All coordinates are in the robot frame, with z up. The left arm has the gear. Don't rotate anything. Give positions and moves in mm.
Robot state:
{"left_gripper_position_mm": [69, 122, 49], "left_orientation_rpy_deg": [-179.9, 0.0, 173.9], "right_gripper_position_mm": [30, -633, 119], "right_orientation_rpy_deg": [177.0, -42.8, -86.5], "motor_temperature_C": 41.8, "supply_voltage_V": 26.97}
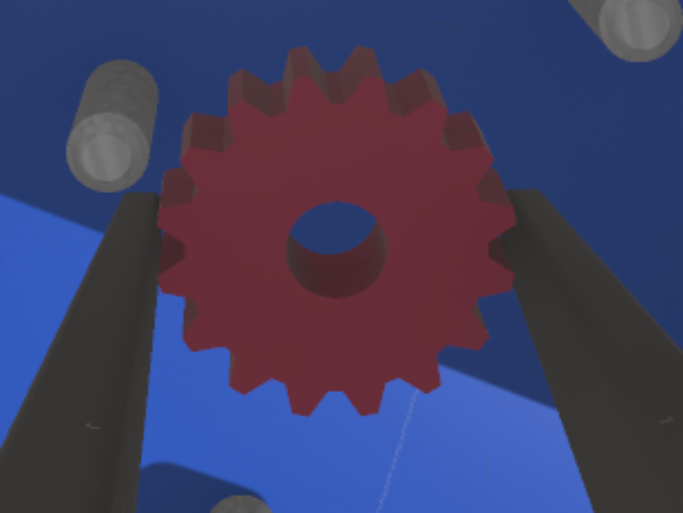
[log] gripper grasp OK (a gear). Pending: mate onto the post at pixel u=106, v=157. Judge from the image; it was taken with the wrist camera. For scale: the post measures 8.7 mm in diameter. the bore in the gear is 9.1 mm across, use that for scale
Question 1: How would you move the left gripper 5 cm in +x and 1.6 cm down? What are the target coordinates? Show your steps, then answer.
Now at [69, 122, 49]
Move by [50, 0, -16]
x: 69 + 50 = 119
y: 122 + 0 = 122
z: 49 - 16 = 33
So: [119, 122, 33]
